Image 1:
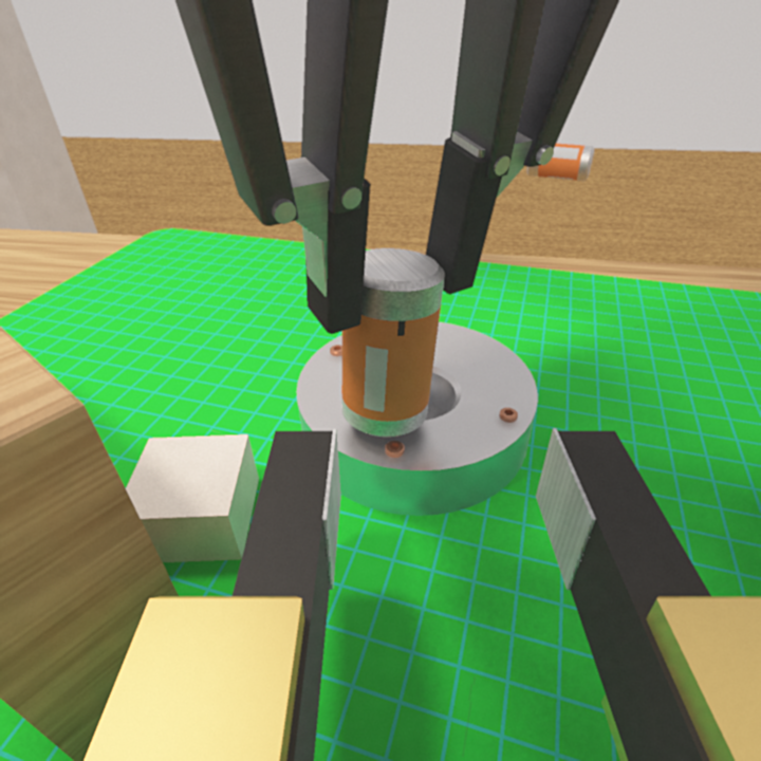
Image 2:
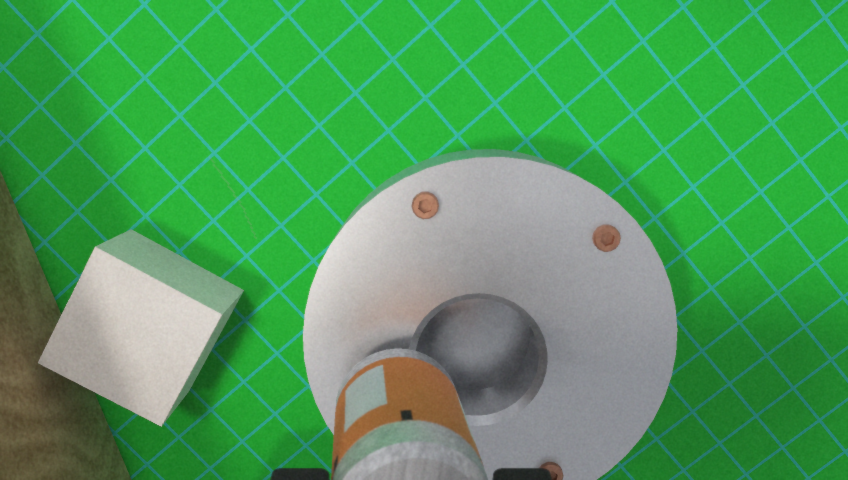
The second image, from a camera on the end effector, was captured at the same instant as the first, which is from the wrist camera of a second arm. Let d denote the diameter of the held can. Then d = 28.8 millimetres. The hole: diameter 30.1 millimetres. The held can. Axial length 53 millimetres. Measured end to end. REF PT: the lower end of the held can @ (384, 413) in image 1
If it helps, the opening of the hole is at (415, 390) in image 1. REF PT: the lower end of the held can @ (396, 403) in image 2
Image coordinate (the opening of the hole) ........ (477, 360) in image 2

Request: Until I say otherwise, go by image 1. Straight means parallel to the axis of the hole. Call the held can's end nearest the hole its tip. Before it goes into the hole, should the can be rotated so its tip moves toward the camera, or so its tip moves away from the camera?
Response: It should be rotated so its tip moves away from the camera.
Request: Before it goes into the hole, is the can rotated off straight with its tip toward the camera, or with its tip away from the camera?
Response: It's rotated with its tip toward the camera.
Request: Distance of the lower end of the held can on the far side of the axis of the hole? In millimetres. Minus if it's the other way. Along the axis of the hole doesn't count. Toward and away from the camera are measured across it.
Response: -18.4
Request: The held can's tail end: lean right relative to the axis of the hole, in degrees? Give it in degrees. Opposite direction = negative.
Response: 3.8
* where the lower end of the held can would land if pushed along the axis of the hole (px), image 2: (397, 395)
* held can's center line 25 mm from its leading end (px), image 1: (388, 349)
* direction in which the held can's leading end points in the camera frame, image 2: [-0.09, -0.18, 0.98]
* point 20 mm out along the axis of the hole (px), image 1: (417, 345)
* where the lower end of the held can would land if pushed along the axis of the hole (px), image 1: (384, 423)
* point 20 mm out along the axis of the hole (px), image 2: (483, 394)
